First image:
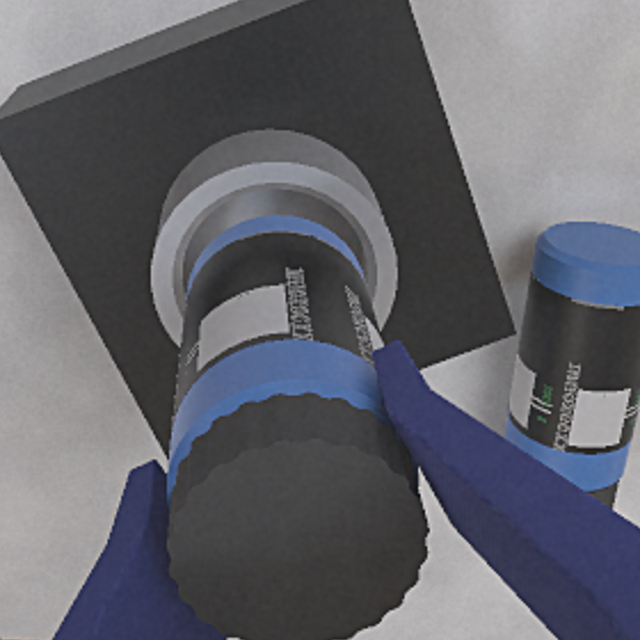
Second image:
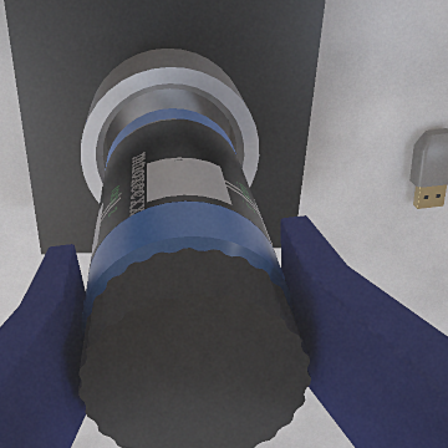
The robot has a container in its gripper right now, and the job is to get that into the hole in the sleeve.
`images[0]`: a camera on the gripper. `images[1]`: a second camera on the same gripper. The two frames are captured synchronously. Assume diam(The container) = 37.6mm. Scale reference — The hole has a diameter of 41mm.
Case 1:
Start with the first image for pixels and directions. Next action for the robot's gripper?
It's lined up and straight, so guide it straight in.

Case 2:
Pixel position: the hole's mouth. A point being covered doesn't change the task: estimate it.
(276, 280)

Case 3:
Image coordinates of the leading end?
(277, 295)

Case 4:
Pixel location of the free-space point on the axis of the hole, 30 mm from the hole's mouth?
(281, 342)

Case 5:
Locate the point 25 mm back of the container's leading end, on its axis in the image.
(282, 350)

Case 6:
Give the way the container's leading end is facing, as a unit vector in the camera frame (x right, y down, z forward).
[-0.12, -0.42, 0.90]

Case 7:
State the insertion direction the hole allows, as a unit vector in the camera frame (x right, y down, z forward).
[-0.12, -0.42, 0.90]

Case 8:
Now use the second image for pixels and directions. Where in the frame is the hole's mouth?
(170, 157)

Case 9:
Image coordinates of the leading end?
(171, 169)

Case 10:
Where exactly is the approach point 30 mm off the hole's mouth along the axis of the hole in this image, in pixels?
(175, 202)

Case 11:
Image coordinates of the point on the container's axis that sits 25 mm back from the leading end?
(175, 209)

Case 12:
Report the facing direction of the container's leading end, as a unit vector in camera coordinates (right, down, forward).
[-0.03, -0.49, 0.87]

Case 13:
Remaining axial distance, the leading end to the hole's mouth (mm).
8.5 mm

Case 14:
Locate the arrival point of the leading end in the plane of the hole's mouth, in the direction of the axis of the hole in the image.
(170, 158)

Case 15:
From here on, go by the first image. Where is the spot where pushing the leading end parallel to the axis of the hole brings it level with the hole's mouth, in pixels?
(275, 279)

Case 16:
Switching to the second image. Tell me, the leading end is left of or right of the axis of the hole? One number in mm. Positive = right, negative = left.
0.0
